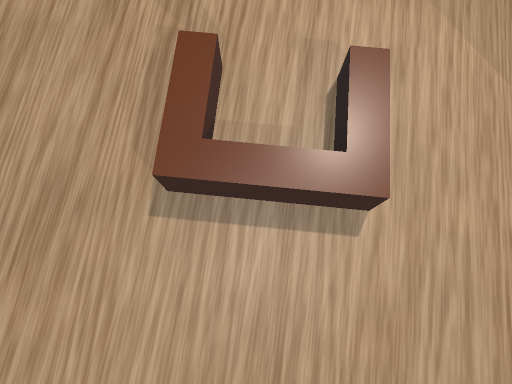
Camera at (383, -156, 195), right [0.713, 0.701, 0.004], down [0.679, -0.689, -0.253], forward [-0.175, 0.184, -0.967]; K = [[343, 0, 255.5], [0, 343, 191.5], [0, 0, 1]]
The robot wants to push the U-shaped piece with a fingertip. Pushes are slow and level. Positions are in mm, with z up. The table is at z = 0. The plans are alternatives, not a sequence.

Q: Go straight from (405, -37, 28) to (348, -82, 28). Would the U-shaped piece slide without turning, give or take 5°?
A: Yes

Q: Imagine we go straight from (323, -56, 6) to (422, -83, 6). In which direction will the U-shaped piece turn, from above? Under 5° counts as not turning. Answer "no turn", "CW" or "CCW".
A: CW
